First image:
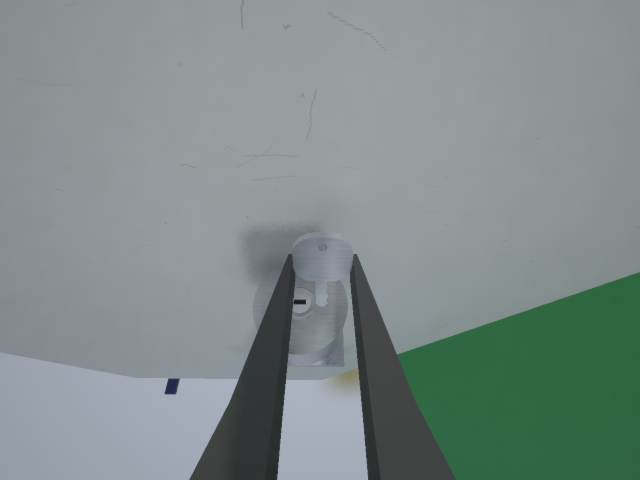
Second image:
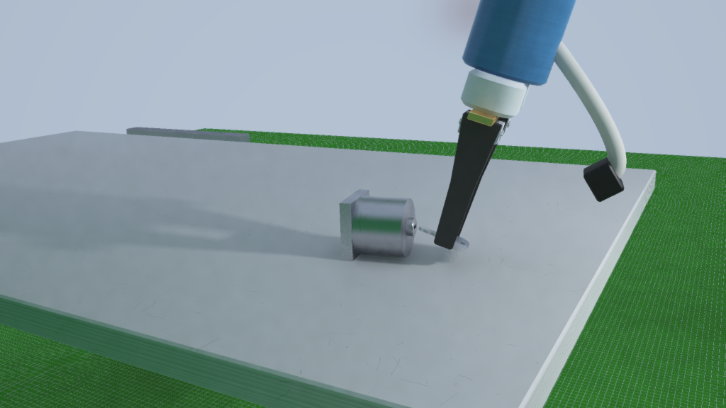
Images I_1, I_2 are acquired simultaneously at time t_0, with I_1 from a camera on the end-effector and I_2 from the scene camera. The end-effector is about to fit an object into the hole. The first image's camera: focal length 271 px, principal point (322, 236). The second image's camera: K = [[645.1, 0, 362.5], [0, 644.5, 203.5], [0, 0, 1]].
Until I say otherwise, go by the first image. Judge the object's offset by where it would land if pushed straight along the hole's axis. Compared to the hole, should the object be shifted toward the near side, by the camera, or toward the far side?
Toward the far side, 5 mm.
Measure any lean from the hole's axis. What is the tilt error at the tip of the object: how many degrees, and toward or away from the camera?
19° toward the camera
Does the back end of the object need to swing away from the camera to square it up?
No
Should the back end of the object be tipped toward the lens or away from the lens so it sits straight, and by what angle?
Toward the lens, 19°
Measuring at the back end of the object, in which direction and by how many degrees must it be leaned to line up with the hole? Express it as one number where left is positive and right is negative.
+3°
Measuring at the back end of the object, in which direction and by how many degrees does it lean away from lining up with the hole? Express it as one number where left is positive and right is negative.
-3°
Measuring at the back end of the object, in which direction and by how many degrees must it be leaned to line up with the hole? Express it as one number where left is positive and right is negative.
+3°
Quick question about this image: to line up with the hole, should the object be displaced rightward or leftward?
It should be displaced leftward.
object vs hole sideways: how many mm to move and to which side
12 mm, left
